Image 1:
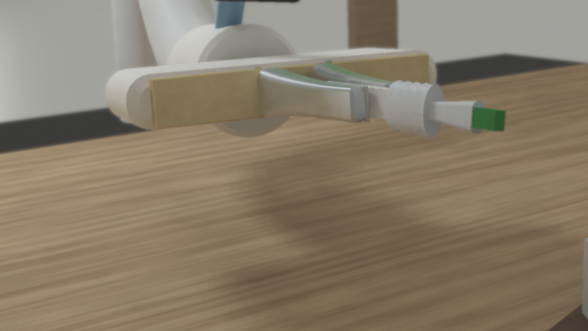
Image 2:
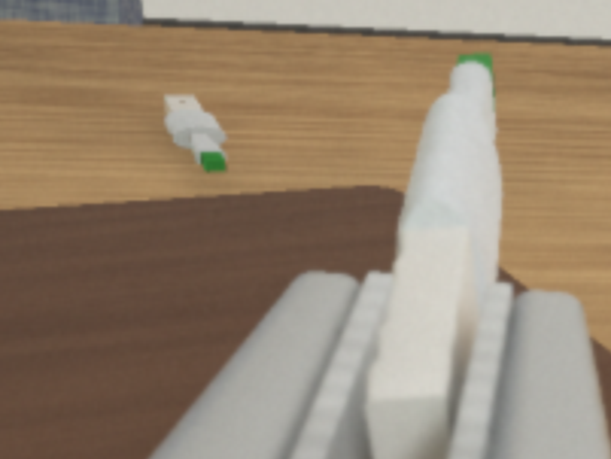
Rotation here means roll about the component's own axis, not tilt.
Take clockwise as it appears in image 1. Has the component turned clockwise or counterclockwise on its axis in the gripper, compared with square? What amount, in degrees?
Clockwise, 8 degrees

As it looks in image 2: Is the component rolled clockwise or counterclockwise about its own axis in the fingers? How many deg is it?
Counterclockwise, 8 degrees

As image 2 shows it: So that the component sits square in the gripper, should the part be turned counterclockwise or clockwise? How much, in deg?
Clockwise, 8 degrees

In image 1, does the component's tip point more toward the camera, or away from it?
Toward

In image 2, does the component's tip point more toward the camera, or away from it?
Away
